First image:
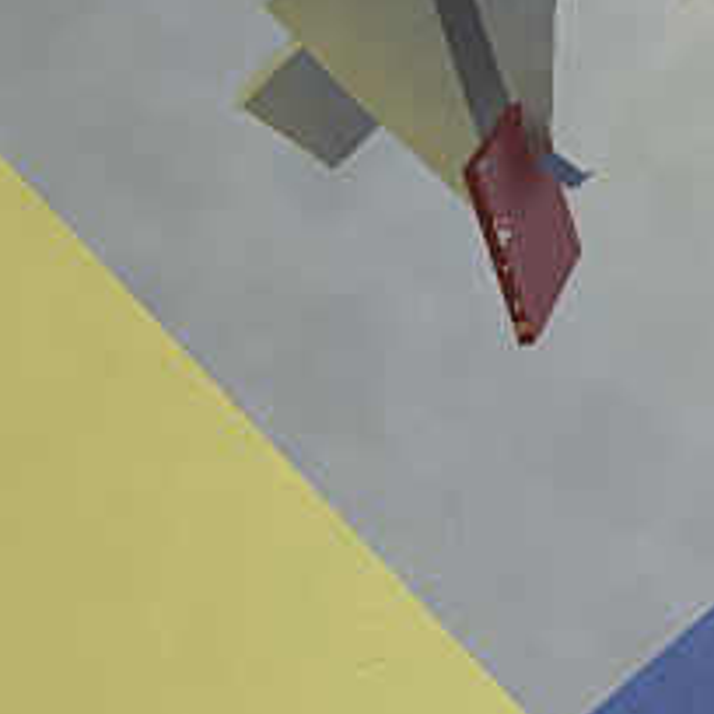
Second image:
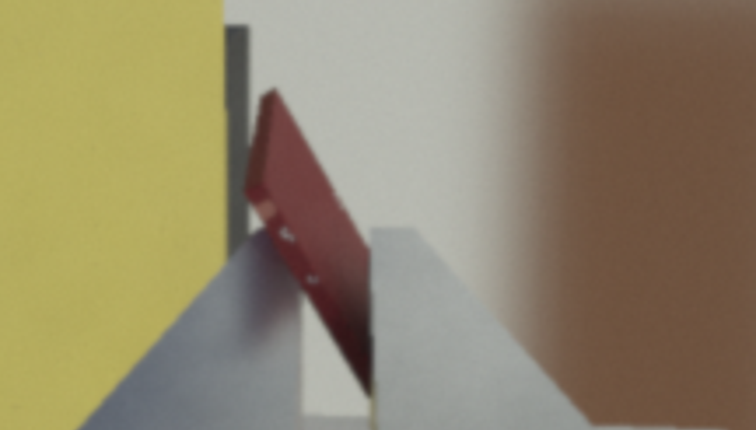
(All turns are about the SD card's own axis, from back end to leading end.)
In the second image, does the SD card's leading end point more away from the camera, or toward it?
away
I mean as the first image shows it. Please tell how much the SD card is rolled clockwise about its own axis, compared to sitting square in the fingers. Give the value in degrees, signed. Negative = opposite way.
28
